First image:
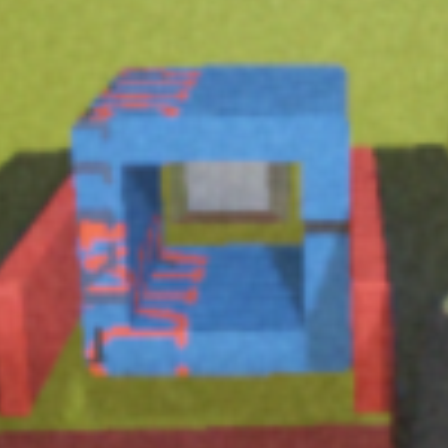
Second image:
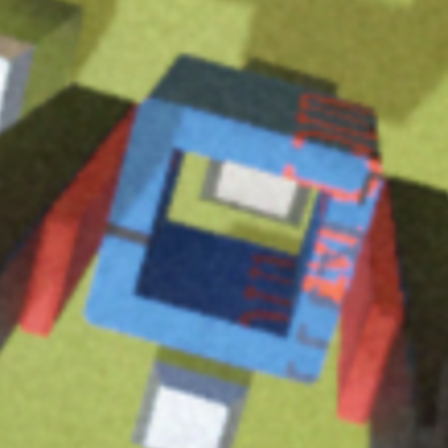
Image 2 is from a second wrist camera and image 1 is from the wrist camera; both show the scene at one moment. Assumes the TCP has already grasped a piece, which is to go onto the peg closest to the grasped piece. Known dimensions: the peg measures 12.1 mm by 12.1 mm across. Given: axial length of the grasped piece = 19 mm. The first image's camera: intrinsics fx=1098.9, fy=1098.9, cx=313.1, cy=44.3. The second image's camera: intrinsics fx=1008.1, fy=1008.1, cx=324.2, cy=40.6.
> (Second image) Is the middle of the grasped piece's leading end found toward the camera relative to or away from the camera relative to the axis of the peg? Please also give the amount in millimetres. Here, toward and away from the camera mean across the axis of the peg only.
Toward, 0.1 mm
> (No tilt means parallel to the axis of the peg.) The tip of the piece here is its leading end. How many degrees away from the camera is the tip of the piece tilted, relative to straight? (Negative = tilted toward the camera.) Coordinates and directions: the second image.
4°
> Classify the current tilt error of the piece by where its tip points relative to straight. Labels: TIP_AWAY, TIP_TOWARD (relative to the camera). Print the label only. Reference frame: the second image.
TIP_AWAY
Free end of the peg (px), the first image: (226, 171)
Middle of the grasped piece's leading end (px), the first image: (235, 174)
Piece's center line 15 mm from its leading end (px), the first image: (219, 229)
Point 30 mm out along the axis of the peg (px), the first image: (198, 267)
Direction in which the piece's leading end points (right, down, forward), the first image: [0.02, -0.20, 0.98]
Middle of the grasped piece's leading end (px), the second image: (251, 175)
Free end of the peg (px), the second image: (260, 173)
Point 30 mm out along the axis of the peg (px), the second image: (211, 315)
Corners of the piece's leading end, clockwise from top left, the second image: (177, 49), (379, 108), (320, 294), (126, 239)
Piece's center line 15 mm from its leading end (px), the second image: (236, 227)
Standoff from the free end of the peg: 1.3 mm
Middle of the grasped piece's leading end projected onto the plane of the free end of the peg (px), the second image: (252, 170)
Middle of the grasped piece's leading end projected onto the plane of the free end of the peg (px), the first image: (236, 171)
